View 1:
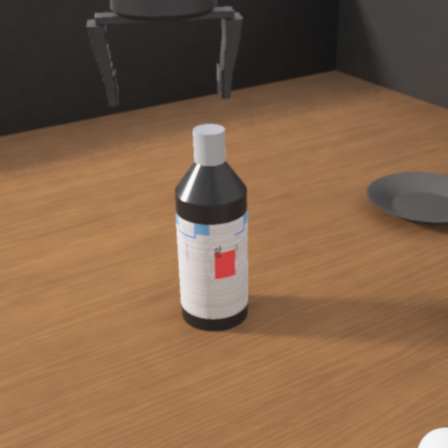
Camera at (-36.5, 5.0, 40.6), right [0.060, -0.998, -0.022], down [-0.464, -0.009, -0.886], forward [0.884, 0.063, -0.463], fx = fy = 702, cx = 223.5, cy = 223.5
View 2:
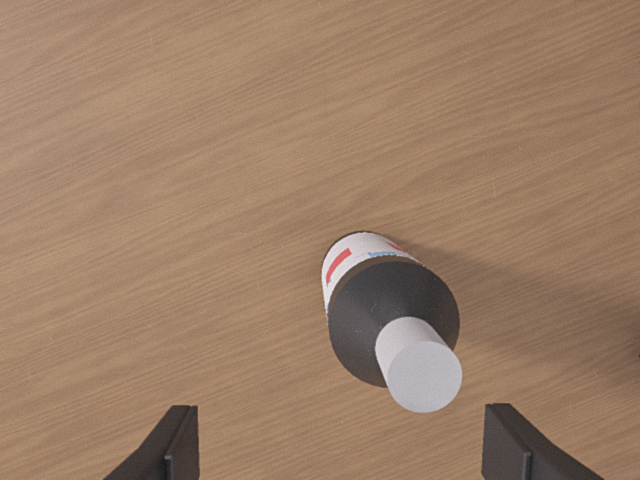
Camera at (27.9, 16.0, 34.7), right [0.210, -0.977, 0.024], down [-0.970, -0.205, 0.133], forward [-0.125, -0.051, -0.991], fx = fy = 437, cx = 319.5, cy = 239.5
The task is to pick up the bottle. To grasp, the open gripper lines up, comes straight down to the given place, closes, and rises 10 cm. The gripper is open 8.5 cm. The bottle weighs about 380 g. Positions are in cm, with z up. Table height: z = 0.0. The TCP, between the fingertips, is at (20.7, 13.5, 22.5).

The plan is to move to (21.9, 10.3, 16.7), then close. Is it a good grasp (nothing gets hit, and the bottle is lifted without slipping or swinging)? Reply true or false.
true

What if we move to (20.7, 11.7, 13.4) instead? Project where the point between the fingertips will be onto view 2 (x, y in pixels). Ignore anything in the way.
(363, 341)
